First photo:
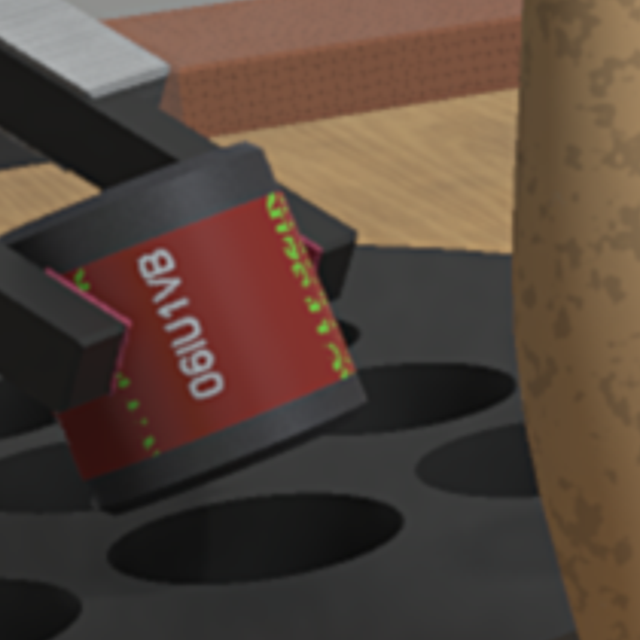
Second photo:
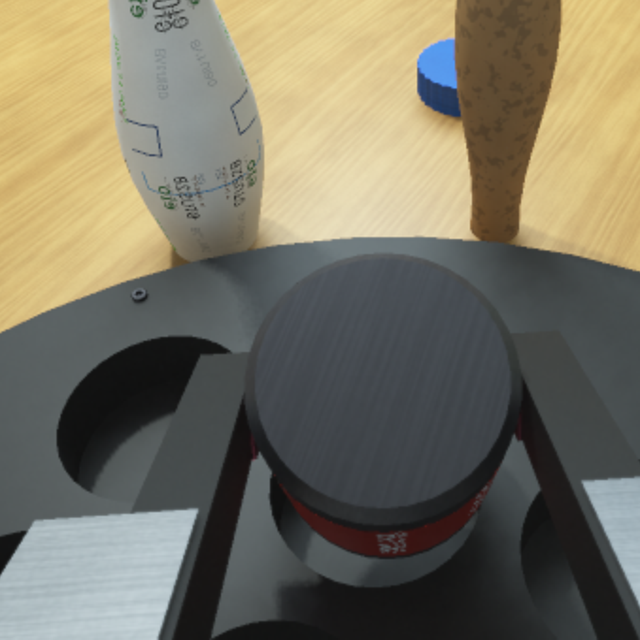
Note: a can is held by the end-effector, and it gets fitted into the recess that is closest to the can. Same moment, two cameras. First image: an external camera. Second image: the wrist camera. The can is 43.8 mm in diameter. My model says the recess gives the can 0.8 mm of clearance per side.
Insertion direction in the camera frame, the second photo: [0.04, 0.77, 0.63]
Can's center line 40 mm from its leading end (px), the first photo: (134, 220)
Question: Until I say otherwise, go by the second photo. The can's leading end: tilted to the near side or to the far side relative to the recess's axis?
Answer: Far side
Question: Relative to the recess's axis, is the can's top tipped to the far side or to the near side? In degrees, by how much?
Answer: Near side, 20 degrees
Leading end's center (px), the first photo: (237, 465)
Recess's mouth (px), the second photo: (375, 479)
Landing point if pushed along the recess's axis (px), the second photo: (389, 476)
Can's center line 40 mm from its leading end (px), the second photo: (383, 383)
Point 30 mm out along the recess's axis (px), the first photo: (231, 348)
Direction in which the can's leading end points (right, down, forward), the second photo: [0.02, 0.51, 0.86]
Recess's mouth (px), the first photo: (256, 537)
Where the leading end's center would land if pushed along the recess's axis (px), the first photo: (247, 543)
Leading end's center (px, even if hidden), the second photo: (386, 443)
